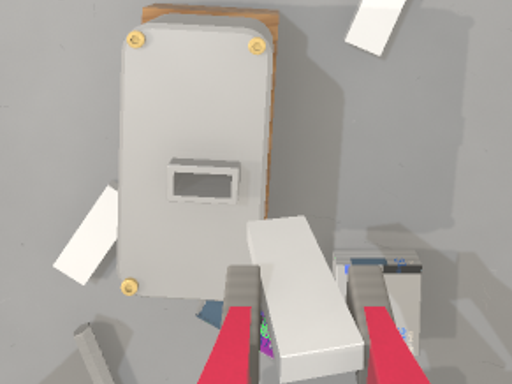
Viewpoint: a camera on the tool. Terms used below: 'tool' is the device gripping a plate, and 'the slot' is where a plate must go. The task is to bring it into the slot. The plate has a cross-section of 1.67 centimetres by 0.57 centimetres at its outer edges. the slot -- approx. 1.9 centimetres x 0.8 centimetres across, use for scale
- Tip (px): (275, 227)
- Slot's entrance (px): (202, 185)
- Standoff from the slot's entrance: 19.0 mm
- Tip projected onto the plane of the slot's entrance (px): (275, 195)
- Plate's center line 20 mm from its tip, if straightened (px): (276, 273)
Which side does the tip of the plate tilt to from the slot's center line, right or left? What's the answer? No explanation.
Left
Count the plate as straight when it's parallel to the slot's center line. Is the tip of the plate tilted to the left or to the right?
The tip is tilted to the left.
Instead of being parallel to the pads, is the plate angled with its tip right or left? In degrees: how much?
11.1° left
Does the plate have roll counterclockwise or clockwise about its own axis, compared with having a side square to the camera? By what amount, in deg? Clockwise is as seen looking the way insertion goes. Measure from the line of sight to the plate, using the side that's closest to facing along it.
17.8° clockwise
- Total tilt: 11.1°
